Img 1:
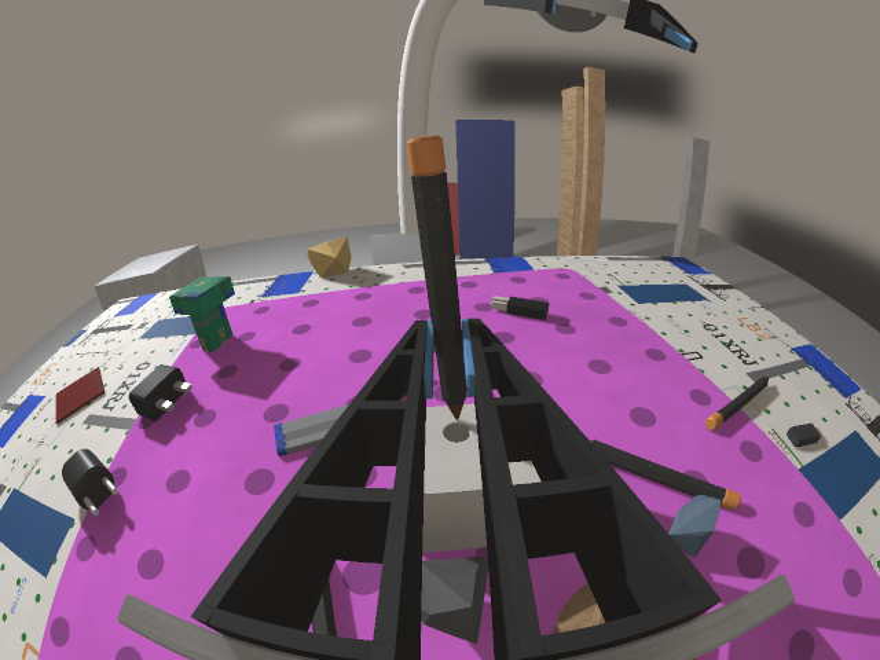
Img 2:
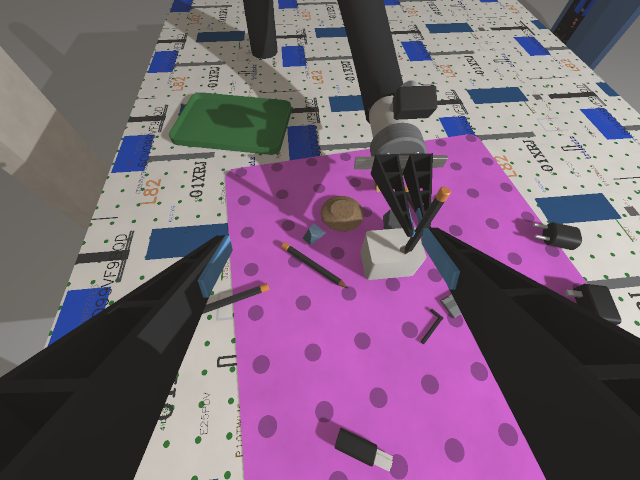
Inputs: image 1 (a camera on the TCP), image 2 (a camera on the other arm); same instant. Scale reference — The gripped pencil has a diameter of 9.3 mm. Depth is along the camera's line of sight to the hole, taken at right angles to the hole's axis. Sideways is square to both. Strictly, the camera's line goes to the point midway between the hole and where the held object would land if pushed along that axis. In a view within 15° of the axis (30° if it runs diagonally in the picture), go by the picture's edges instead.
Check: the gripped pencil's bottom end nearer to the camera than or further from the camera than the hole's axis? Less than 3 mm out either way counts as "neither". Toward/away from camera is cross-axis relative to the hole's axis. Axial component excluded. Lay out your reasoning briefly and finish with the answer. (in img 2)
Img 2: bottom at (404, 254), hole at (403, 248)
Img 1: bottom at (457, 419), hole at (457, 431)
Let g be the gap along the axis, d the offset away from img 2's camera, and s the offset to the right in img 2
s ≈ 3.7 mm
In img 2 it looks -4.5 mm out along the axis: 0.54 g + 0.84 d - 0.01 s = -4.5
In img 1 it looks 4.9 mm out along the axis: 0.69 g - 0.59 d + 0.42 s = 4.9
Solving: g = 0.2 mm, d = -5.4 mm
Final answer: nearer
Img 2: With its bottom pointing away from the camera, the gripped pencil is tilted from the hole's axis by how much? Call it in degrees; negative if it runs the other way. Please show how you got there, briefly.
Bottom at (404, 254)
50 mm back along its center line: (421, 227)
If it were straight, that would be at (419, 230)
The difference has a component of 3.7 px further from the camera
At about 0.84 px/mm, that's 3.7 / 0.84 = 4.4 mm
Its back end leans asin(4.4 / 50) = 5° that way, so its bottom points nearer to the camera
Final answer: -5
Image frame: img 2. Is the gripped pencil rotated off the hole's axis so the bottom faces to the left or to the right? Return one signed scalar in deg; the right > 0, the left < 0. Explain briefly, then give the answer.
Bottom at (404, 254)
50 mm back along its center line: (421, 227)
If it were straight, that would be at (419, 230)
The difference has a component of 0.8 px to the right
At about 1.08 px/mm, that's 0.8 / 1.08 = 0.7 mm
Its back end leans asin(0.7 / 50) = 1° that way, so its bottom points to the left
Final answer: -1
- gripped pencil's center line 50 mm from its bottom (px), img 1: (444, 309)
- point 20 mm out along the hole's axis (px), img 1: (456, 391)
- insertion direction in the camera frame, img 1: [0.04, 0.87, 0.50]
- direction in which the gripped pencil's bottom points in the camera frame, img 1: [0.11, 0.83, 0.55]
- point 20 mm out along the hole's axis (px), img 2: (409, 240)
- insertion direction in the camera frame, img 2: [-0.01, 0.50, 0.86]
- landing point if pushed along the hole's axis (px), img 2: (404, 254)
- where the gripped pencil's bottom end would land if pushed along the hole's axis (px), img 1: (457, 419)
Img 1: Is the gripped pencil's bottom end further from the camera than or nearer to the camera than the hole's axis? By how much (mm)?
further, 6.6 mm
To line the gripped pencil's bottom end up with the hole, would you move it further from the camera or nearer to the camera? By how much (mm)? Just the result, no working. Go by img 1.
nearer, 6.6 mm
